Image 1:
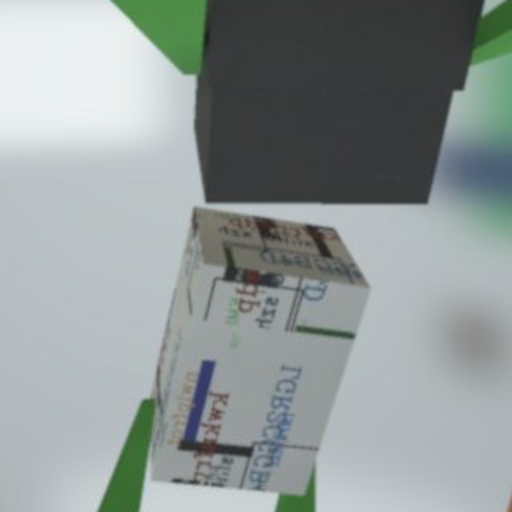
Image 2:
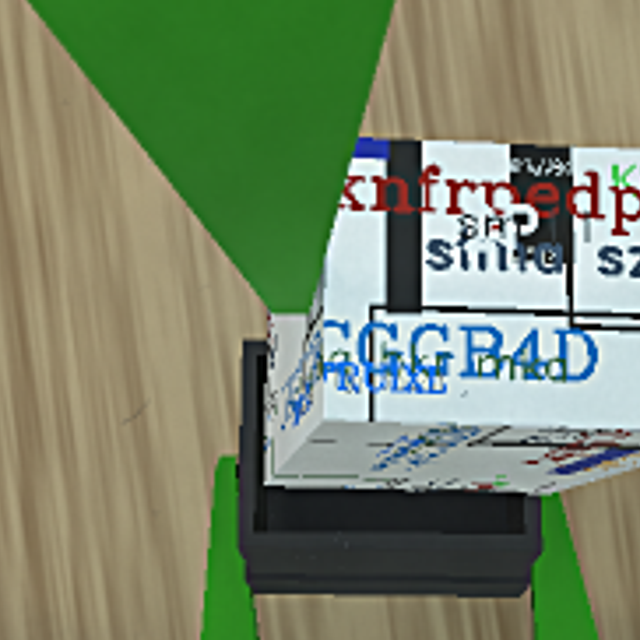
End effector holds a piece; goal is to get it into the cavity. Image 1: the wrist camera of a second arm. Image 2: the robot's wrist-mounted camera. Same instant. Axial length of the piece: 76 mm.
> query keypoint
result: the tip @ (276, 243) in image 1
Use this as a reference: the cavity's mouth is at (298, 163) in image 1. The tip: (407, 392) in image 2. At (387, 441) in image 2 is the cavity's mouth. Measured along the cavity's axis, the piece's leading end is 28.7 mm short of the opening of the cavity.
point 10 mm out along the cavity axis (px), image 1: (294, 193)
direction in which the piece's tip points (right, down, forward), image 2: [-0.06, 0.19, 0.98]
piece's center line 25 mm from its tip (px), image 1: (257, 313)
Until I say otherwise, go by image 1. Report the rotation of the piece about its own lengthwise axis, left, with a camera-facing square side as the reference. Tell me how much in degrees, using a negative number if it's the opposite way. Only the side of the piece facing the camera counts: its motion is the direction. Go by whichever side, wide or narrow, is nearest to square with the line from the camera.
-20
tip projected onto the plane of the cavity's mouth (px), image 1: (286, 160)
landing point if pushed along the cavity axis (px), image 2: (403, 434)
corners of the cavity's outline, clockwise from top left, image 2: (257, 354), (517, 353), (525, 534), (253, 531)
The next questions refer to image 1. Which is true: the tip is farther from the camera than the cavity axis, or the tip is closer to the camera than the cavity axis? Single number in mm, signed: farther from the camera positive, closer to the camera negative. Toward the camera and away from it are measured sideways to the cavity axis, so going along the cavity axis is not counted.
+0.5
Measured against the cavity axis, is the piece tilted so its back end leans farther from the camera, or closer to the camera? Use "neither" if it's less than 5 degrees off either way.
closer
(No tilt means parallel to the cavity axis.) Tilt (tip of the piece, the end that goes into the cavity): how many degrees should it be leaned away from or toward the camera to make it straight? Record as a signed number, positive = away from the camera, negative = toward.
-9°
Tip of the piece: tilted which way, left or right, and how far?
7° to the right
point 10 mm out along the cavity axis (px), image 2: (387, 428)
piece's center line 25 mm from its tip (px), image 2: (439, 365)
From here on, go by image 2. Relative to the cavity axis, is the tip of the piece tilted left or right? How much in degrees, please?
9 degrees left
